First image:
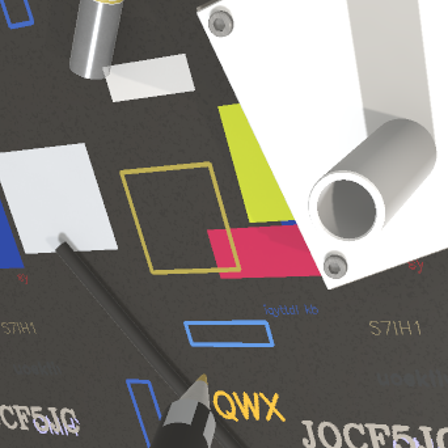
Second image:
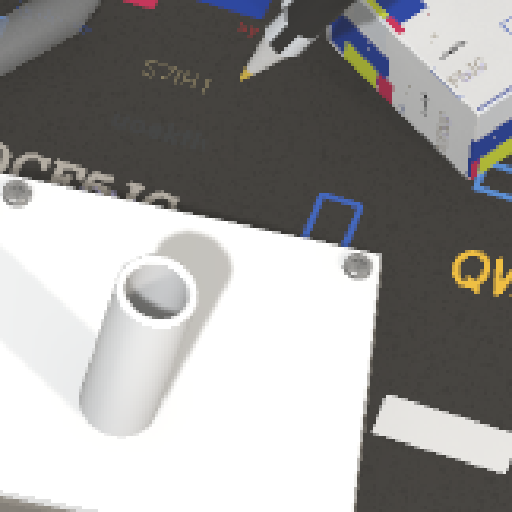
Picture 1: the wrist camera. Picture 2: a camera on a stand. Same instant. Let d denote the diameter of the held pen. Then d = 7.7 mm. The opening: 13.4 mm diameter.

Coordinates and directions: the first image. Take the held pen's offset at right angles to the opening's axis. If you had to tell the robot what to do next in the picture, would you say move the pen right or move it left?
I'd say move it left.

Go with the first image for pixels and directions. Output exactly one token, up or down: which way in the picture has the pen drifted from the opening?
down

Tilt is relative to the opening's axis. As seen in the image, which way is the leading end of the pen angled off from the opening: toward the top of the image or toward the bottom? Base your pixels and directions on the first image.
bottom

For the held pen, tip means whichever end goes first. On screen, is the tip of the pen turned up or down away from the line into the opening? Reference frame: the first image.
down

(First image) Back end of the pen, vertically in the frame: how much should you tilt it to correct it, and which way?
3°, down

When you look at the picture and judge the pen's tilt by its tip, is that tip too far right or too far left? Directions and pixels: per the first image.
The tip is too far left.

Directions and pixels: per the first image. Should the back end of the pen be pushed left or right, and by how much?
Left, 17°

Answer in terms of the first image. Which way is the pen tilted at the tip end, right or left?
Left
